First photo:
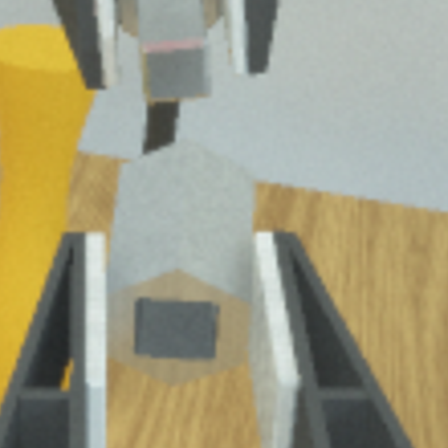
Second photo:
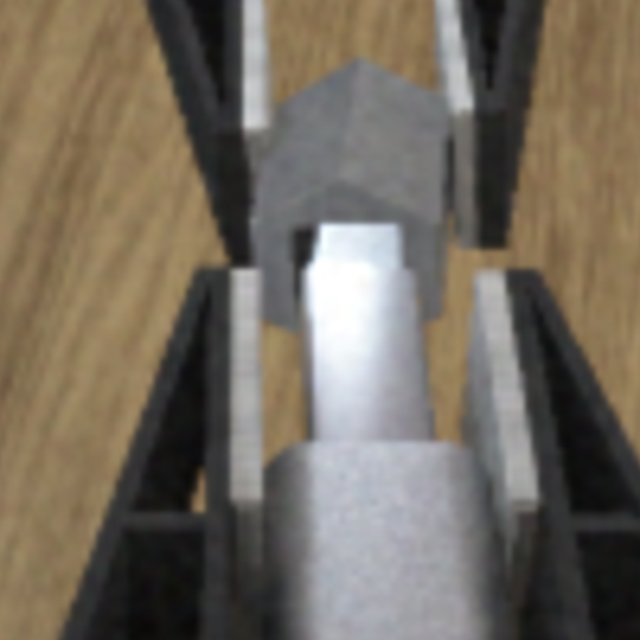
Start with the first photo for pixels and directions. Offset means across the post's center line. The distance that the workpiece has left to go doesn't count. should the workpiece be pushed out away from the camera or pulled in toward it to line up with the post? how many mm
pulled in toward the camera, 8.7 mm
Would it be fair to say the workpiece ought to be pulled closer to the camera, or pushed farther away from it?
pulled
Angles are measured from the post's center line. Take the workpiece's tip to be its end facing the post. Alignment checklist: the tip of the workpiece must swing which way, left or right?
left
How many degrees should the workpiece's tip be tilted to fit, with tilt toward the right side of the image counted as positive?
-6°
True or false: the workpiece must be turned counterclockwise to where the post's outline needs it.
True
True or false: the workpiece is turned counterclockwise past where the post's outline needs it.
False
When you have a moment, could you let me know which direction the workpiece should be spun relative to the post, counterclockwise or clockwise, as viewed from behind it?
Counterclockwise
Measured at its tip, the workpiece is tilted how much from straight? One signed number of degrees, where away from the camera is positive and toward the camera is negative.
-5°
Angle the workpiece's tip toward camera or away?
away
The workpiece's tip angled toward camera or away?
toward
